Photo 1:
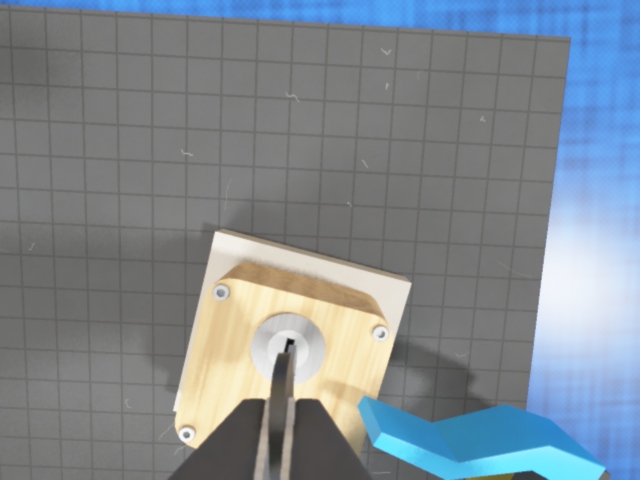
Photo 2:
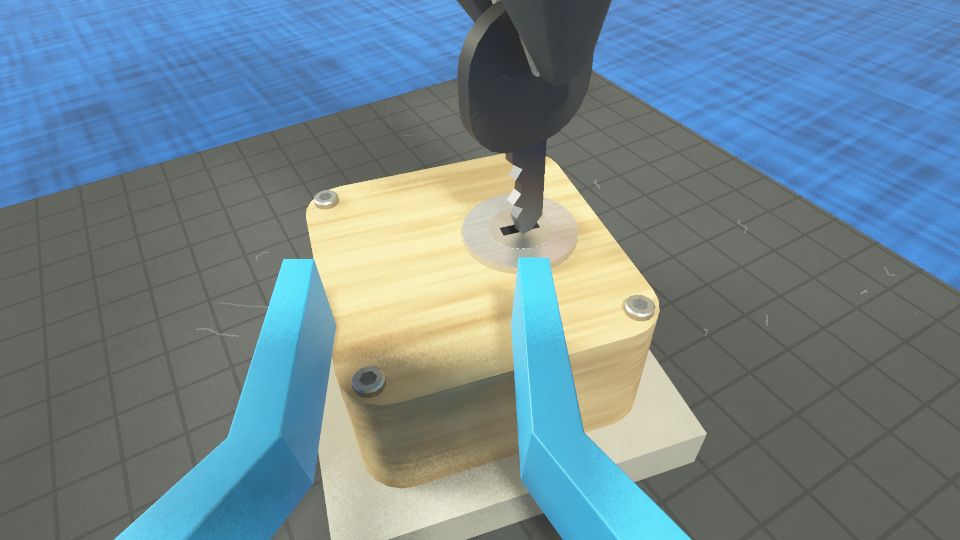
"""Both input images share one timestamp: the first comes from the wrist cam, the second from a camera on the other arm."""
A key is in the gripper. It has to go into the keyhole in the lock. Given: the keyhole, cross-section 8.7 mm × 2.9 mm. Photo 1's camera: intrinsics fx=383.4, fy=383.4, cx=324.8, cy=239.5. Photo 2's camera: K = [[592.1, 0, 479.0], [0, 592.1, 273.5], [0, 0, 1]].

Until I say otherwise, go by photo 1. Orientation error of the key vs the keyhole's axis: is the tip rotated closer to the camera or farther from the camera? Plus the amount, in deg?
0.3 degrees closer

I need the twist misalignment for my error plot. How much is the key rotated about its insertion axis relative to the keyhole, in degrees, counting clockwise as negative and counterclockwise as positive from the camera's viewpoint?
15.0°

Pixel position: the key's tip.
(293, 353)

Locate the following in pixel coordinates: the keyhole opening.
(288, 350)

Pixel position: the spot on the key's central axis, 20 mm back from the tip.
(288, 382)

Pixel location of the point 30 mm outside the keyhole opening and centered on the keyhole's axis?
(278, 396)

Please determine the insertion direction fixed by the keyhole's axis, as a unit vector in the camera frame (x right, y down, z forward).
[-0.01, -0.12, 0.99]

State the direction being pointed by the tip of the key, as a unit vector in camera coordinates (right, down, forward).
[-0.01, -0.13, 0.99]

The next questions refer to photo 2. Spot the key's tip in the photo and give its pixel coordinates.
(523, 229)

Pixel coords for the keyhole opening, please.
(519, 227)

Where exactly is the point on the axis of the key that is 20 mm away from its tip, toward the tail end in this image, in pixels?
(525, 150)

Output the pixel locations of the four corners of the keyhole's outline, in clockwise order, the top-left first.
(499, 228), (535, 219), (540, 227), (503, 236)

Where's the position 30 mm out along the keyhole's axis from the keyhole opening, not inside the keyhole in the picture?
(523, 104)

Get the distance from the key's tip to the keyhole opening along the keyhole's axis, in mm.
1.2

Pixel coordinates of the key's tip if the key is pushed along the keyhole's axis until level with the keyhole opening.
(523, 233)

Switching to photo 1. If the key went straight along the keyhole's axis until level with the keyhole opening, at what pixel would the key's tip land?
(294, 351)

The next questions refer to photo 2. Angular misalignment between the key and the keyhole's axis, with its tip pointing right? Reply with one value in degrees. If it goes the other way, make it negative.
0.2
